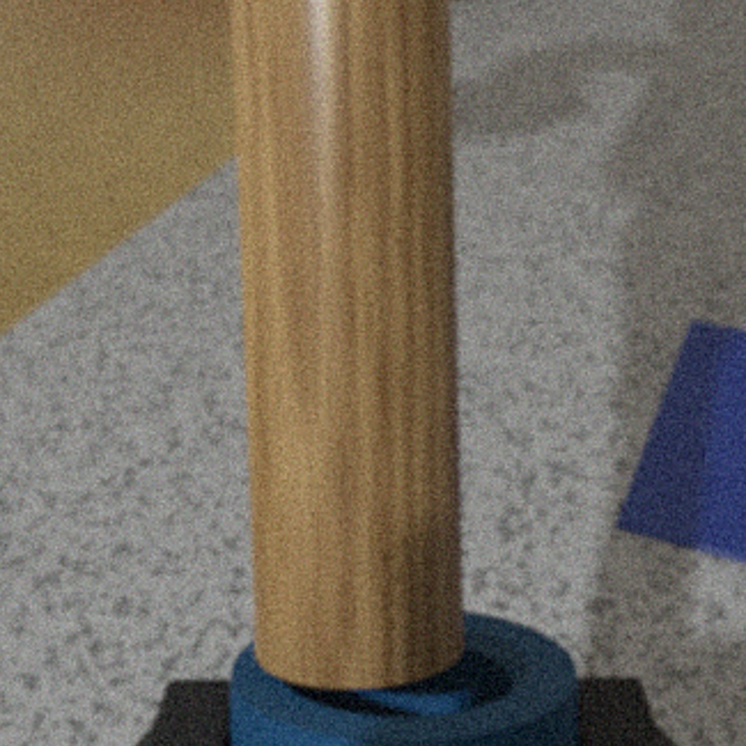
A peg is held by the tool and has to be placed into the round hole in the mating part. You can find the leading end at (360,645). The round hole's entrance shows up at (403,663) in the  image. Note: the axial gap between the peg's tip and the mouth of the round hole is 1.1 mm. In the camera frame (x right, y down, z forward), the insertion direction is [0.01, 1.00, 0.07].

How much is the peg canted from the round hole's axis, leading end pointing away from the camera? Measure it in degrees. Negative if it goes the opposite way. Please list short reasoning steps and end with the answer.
If it were straight, the peg would be seen about 69° from end-on
It's seen about 69° from end-on
Its back end leans 69 - 69 = 0°
Answer: 0
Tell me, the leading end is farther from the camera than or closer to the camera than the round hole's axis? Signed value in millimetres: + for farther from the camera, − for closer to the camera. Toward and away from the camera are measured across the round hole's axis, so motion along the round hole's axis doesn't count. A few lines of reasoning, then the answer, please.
Leading end at (360,645), round hole at (403,663)
Gap along the axis ≈ 1.1 mm
Pushed straight in, it lands at (360,658)
Its miss has a component of 5.4 px farther from the camera
Scale that way ≈ 4.61 px/mm
Offset = 5.4 / 4.61 = 1.2 mm
Answer: 1.2
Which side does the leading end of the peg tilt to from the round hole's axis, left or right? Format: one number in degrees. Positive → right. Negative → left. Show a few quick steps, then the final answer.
Leading end at (360,645)
50 mm back along its center line: (342,32)
If it were straight, that would be at (353,33)
The difference has a component of 11.1 px left
At about 12.56 px/mm, that's 11.1 / 12.56 = 0.9 mm
Its back end leans asin(0.9 / 50) = 1° that way, so its leading end points right
Answer: 1
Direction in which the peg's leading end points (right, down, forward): [0.03, 1.00, 0.07]
